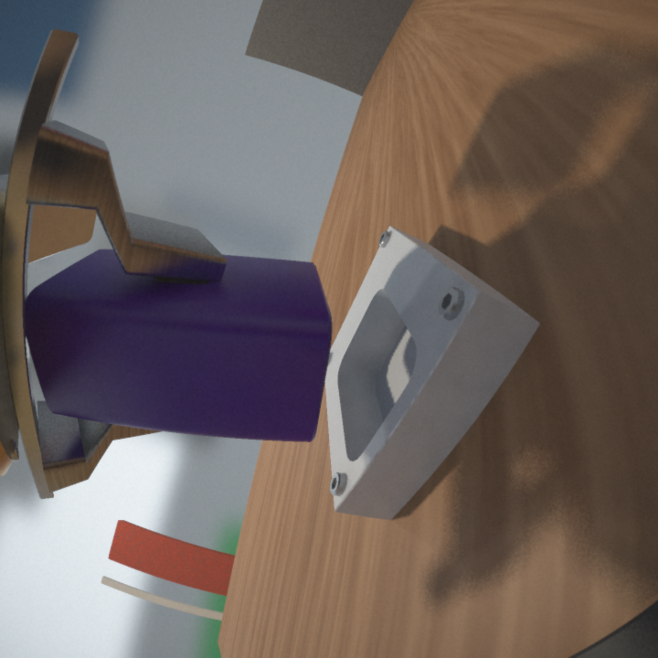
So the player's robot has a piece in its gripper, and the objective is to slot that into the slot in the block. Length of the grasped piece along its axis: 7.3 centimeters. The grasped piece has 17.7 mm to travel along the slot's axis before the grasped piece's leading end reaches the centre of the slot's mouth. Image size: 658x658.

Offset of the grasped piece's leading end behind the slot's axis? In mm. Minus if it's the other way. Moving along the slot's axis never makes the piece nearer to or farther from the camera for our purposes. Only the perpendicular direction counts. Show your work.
Leading end at (313, 343), slot at (367, 366)
Gap along the axis ≈ 17.7 mm
Pushed straight in, it lands at (369, 362)
Its miss has a component of 0.8 px toward the viewer
Scale that way ≈ 1.17 px/mm
Offset = 0.8 / 1.17 = 0.7 mm
Final answer: -0.7

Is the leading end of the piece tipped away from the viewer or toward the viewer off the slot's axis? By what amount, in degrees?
3° toward

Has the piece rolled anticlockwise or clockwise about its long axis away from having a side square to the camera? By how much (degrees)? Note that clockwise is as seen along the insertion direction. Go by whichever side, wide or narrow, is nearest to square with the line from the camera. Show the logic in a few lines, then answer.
Across its leading end, its midline runs from (306, 392) to (322, 285)
Square to the camera, that would run from (309, 404) to (317, 282)
So it's rolled about 28° clockwise
Final answer: 28° clockwise

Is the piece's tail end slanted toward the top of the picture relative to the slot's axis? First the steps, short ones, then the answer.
Leading end at (313, 343)
50 mm back along its center line: (141, 329)
If it were straight, that would be at (148, 283)
The difference has a component of 46.6 px toward the bottom of the picture
At about 3.55 px/mm, that's 46.6 / 3.55 = 13.1 mm
Its tail end leans asin(13.1 / 50) = 15° that way, so its leading end points toward the top of the picture
Final answer: no

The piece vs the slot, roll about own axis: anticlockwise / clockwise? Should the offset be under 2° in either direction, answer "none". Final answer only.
none

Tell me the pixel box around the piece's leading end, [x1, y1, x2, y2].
[302, 261, 334, 448]

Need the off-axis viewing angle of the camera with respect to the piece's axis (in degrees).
82

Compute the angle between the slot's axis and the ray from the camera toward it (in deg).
70

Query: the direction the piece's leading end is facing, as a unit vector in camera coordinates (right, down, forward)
[0.98, 0.08, 0.18]
